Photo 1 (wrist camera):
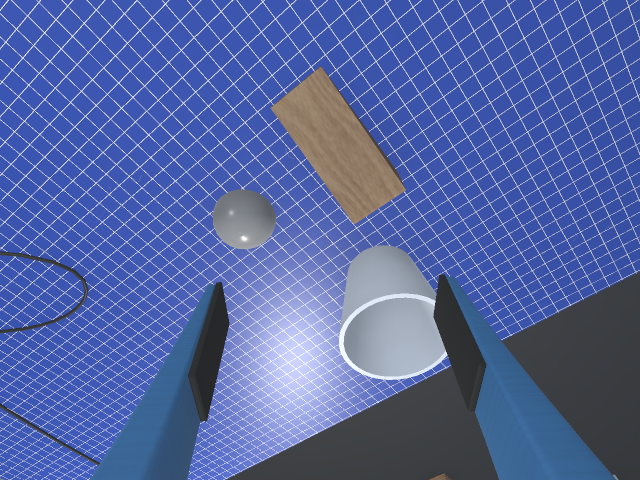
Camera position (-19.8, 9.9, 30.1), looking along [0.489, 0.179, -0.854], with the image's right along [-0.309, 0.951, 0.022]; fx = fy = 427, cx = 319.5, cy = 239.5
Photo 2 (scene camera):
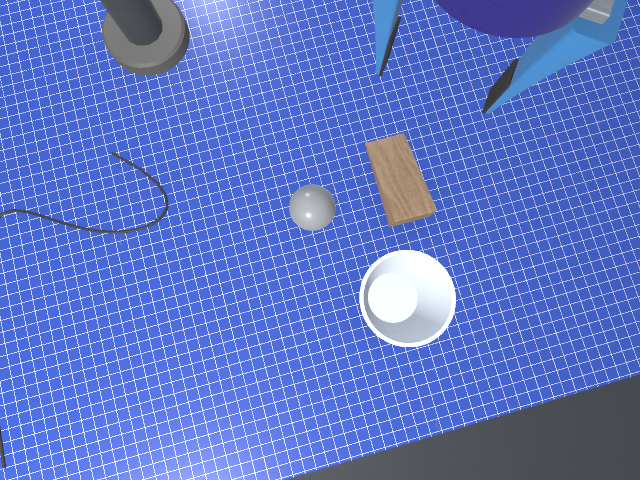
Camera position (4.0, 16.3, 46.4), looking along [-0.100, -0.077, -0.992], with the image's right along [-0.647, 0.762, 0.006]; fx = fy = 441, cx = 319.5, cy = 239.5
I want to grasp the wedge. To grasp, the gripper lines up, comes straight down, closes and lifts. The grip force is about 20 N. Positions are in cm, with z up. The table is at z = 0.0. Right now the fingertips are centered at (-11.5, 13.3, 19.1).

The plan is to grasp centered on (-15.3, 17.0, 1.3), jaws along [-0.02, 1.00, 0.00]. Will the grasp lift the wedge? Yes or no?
No
